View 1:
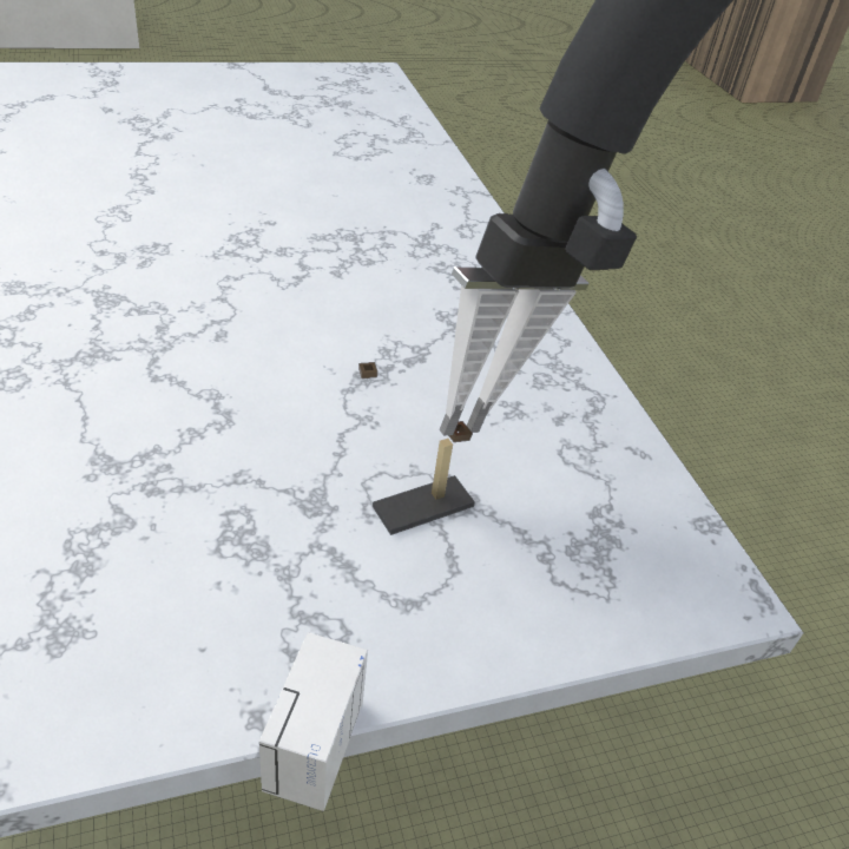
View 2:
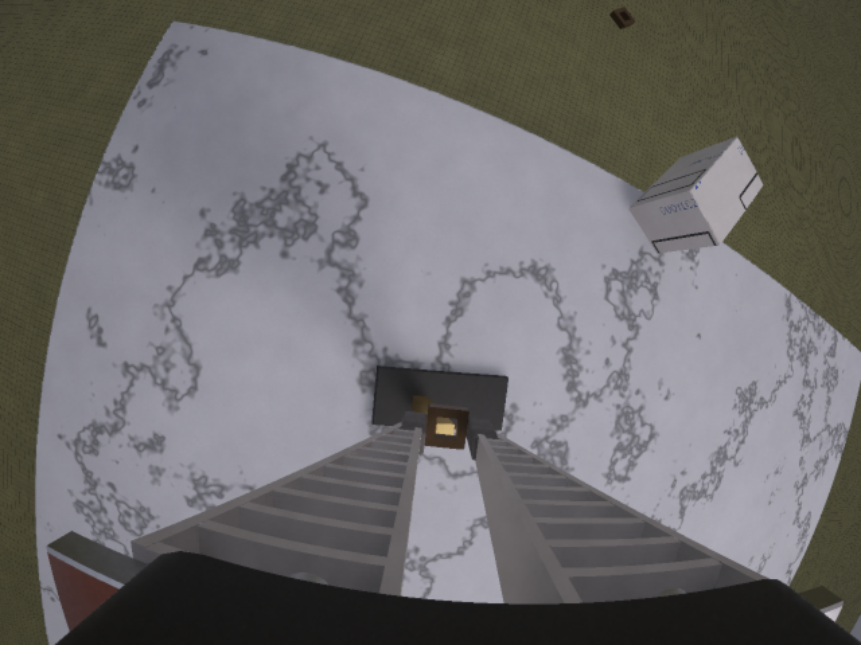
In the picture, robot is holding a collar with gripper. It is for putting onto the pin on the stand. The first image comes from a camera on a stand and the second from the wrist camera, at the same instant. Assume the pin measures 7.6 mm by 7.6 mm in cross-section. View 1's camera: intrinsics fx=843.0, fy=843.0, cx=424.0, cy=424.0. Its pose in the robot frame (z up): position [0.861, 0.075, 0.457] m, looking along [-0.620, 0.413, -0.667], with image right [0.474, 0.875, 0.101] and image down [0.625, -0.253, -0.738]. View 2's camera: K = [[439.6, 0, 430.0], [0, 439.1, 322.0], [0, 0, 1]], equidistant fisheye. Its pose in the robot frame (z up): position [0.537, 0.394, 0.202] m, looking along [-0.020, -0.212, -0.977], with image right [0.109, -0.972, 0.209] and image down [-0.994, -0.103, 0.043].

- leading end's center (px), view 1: (456, 435)
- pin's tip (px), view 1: (446, 442)
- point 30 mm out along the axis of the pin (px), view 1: (451, 412)
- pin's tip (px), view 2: (444, 432)
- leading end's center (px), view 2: (446, 424)
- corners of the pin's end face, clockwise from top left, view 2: (437, 423), (454, 424), (452, 441), (434, 440)
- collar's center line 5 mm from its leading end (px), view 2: (446, 427)
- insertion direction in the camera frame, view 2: [-0.21, -0.04, 0.98]
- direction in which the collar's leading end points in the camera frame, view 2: [0.01, -0.01, 1.00]
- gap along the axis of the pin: 12 mm
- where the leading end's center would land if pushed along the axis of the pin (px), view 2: (439, 416)
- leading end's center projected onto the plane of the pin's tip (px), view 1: (454, 447)
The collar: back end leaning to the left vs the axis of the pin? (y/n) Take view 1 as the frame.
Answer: no
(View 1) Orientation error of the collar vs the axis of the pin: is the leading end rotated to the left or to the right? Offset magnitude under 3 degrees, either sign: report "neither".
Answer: left
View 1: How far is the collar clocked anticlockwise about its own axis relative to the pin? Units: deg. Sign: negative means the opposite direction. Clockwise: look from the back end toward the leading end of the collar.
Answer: 0
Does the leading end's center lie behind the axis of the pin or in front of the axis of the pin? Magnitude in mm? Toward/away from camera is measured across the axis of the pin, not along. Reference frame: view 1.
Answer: 4 mm in front
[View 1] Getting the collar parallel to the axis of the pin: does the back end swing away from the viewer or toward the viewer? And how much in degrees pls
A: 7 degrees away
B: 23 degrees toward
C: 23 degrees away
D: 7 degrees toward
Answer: D
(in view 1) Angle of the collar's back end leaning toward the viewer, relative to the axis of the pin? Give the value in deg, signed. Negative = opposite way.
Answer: -7
